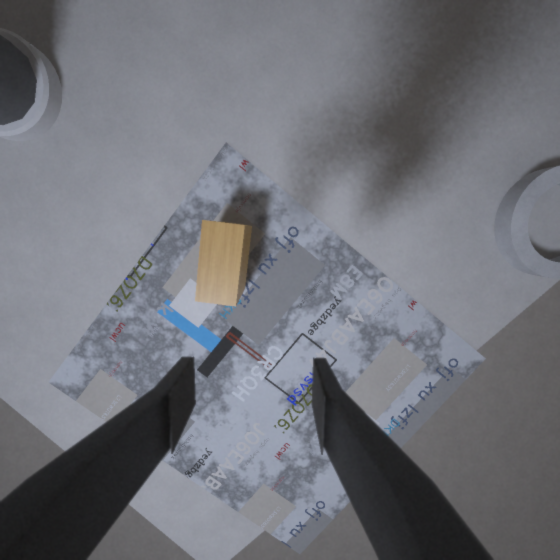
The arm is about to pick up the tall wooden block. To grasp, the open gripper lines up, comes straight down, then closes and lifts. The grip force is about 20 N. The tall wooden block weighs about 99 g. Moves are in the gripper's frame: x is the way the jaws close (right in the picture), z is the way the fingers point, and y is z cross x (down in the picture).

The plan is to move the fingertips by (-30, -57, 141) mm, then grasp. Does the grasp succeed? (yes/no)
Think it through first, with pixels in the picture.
Open fingertips: (199, 242) and (262, 243)
Their height above the table: 52 mm
Way in: clear.
The fingers overlap it by 23 mm from their tips.
Width at the pads: 36 mm
Once gripped, the pads press on it head-on.
Weight: about 99 g
Center of mass: (226, 259), 16 mm horizontally from the middle of where it's gripped
The pads can hold that.
Answer: yes
